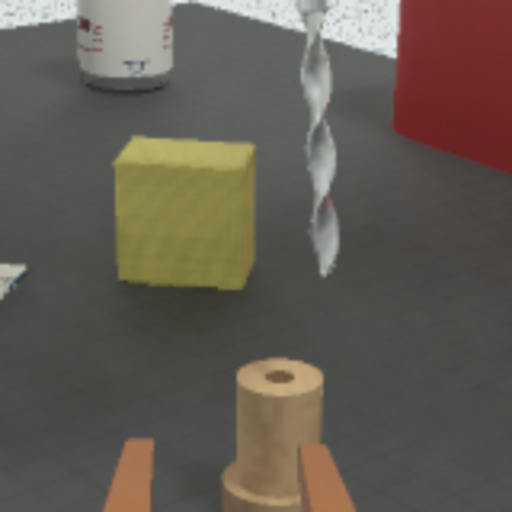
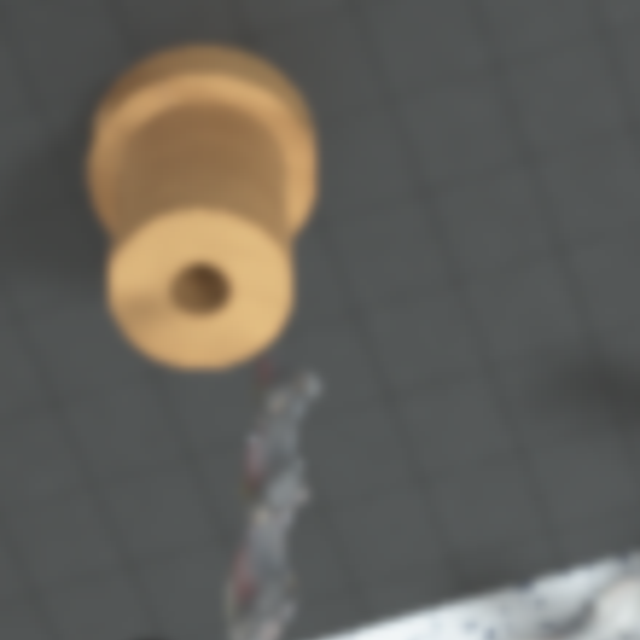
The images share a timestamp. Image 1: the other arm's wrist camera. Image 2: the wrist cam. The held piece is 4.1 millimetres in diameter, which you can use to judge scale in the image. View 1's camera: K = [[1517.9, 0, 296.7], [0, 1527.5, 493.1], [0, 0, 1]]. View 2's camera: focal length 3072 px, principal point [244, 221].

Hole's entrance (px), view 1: [279, 376]
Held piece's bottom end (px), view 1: [326, 270]
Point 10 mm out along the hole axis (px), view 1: [281, 311]
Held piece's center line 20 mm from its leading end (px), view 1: [318, 121]
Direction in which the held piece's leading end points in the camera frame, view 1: [0.06, 0.89, 0.44]
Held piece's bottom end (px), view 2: [286, 373]
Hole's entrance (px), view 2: [200, 290]
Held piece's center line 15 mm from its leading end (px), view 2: [270, 522]
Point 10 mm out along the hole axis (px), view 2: [199, 367]
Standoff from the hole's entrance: 1.75 cm
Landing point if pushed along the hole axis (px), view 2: [282, 235]
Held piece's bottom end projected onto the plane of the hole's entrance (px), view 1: [322, 388]
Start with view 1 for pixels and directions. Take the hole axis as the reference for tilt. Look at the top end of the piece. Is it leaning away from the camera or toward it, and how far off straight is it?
Away from the camera, 3 degrees
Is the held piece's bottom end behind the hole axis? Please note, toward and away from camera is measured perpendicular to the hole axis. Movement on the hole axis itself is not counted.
No
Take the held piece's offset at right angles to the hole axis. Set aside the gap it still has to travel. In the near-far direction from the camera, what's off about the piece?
It's too near the camera.
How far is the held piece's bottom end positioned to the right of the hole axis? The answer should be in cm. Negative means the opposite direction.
0.61
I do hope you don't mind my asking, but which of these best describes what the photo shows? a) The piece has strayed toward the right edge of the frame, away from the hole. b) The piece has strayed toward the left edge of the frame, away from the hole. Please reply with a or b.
a
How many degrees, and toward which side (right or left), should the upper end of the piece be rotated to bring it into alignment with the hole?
5° to the right
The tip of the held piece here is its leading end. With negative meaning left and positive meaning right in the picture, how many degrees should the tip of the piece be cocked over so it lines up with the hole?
-5°
